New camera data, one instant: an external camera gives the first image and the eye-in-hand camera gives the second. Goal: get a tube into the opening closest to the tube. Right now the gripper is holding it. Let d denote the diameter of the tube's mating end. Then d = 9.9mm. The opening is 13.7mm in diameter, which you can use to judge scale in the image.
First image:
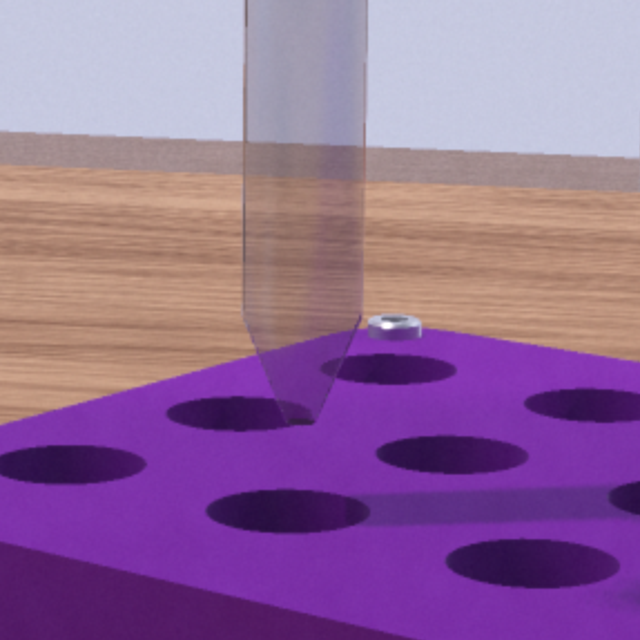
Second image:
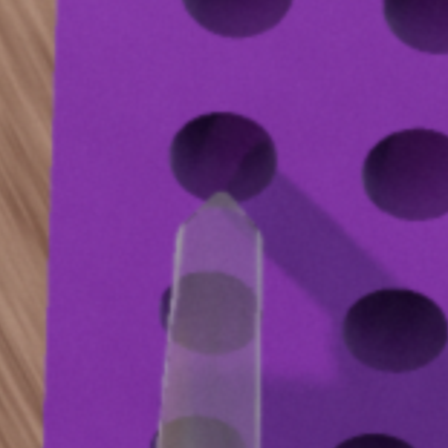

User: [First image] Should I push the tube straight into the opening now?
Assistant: Yes. It's lined up and straight, so push it straight in.
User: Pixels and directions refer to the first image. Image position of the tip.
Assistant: (300, 422)
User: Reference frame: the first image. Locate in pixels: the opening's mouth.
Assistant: (287, 510)
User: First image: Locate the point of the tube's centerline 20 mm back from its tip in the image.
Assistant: (303, 181)
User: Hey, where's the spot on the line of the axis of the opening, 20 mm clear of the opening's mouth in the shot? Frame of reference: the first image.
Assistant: (290, 273)
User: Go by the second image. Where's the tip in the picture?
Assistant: (221, 200)
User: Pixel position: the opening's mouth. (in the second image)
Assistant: (223, 158)
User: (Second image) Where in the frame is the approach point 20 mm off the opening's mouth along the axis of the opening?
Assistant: (218, 251)
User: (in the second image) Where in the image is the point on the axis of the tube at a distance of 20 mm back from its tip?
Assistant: (216, 301)
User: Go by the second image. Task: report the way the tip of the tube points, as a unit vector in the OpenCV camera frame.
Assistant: [0.11, -0.41, 0.91]
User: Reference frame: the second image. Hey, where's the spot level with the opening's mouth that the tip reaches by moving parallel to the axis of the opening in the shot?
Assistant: (223, 166)
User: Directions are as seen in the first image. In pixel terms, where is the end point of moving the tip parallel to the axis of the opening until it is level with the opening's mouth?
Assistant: (299, 512)
